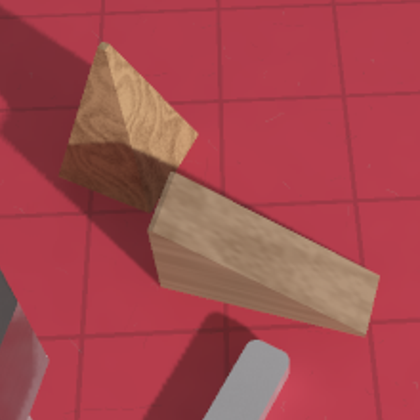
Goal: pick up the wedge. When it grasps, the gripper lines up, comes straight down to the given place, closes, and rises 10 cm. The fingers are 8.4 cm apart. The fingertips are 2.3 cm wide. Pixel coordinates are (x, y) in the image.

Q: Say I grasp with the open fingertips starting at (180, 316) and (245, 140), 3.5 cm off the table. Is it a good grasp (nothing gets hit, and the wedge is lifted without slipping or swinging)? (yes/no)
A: yes
